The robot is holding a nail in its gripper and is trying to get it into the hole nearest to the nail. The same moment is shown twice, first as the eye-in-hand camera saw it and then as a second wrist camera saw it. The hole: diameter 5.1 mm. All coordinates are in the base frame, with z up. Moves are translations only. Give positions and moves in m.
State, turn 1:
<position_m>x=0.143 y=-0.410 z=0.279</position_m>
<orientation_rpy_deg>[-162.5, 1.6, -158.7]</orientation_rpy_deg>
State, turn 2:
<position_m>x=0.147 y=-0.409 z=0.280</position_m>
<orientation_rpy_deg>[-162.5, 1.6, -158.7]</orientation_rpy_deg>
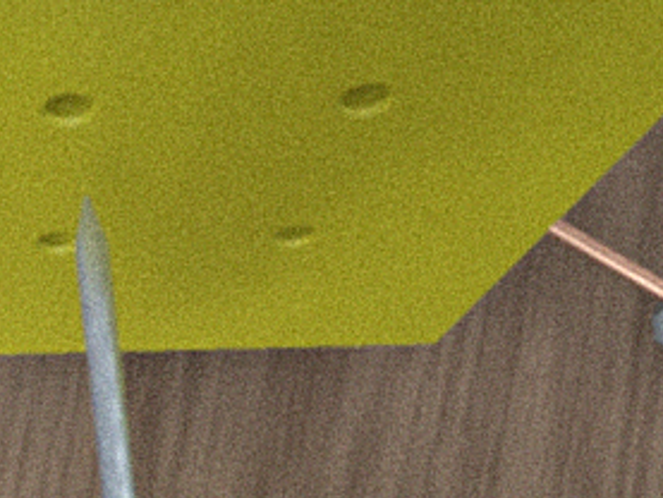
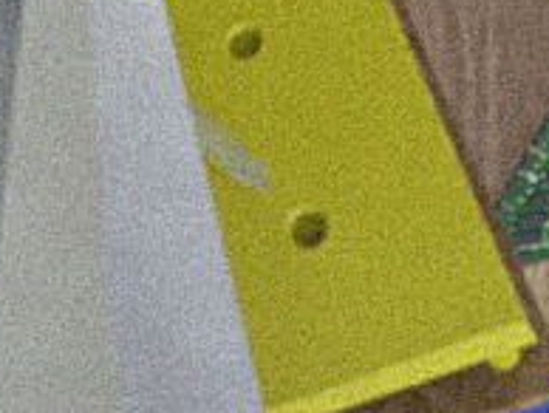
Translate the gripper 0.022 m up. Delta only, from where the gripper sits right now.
x=0.000 y=0.000 z=0.022

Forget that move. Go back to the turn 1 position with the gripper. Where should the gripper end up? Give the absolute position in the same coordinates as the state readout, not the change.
x=0.143 y=-0.410 z=0.279
